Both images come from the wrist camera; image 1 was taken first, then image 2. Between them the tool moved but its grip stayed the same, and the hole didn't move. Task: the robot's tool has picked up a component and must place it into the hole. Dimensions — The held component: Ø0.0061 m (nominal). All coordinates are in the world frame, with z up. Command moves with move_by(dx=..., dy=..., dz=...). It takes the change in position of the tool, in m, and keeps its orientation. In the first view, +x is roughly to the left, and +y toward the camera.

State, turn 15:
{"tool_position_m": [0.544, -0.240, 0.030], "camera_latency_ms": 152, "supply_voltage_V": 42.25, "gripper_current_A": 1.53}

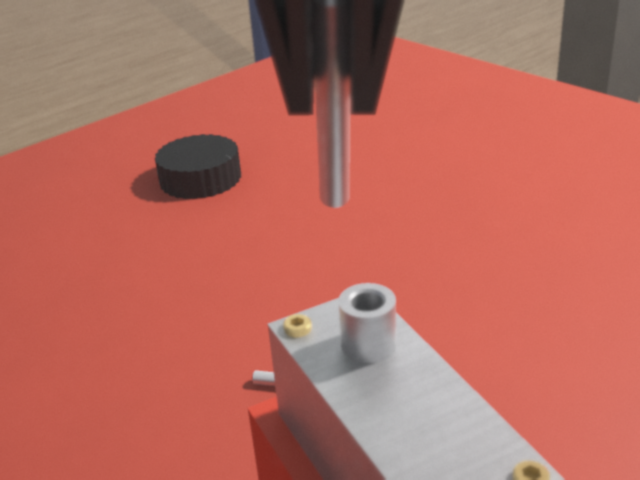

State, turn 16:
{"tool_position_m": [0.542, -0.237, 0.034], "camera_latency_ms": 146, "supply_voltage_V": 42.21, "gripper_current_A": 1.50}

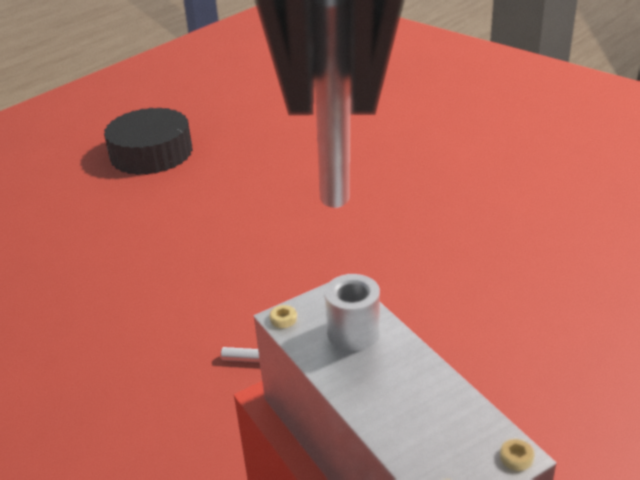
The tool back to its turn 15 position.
move_by(dx=0.002, dy=-0.003, dz=-0.004)
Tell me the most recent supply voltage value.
42.21 V
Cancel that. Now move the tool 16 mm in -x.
move_by(dx=-0.016, dy=0.000, dz=0.000)
